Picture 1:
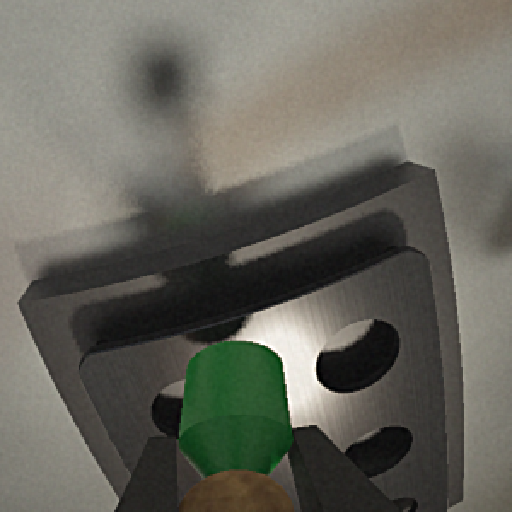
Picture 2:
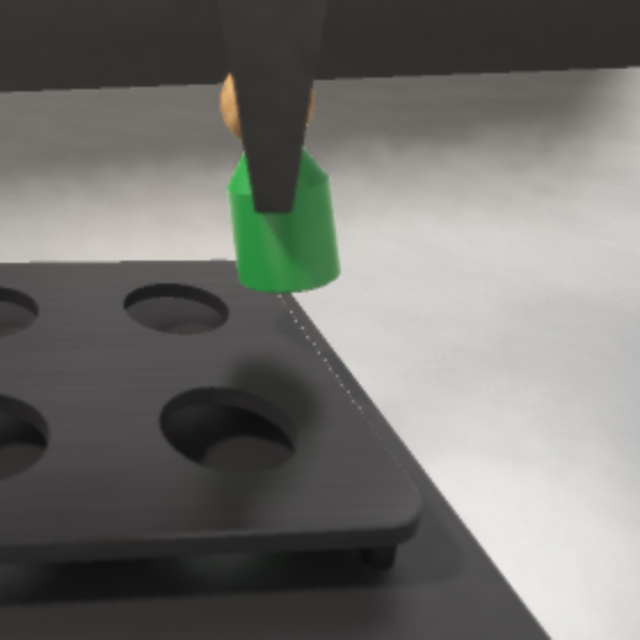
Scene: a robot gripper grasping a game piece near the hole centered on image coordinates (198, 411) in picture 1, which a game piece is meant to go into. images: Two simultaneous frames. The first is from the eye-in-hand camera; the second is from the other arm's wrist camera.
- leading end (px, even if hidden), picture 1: (235, 371)
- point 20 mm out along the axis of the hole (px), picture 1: (203, 466)
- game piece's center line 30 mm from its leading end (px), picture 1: (235, 496)
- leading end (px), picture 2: (289, 276)
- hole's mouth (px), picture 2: (175, 307)
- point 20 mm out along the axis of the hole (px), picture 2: (182, 219)
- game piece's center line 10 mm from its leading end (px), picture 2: (282, 227)
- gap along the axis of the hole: 12.8 mm
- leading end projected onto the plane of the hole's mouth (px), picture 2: (282, 334)
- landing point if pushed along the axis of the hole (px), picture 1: (227, 340)

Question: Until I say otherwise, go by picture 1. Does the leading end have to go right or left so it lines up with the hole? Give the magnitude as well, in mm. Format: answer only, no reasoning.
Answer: left, 9.2 mm

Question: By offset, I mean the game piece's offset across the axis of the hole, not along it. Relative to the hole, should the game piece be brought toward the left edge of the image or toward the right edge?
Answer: It should be brought toward the left edge.

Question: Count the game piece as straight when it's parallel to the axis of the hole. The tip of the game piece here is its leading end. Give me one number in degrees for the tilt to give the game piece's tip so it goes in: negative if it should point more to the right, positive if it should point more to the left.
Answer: +8°

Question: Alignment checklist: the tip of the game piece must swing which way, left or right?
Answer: left

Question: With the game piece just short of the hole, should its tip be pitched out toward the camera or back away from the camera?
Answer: Back away from the camera

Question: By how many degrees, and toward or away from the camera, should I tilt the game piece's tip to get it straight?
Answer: 12 degrees, away from the camera.

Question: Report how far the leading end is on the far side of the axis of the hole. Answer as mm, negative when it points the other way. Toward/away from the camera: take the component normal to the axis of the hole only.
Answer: -20.5

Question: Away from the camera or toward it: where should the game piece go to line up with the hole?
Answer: Away from it
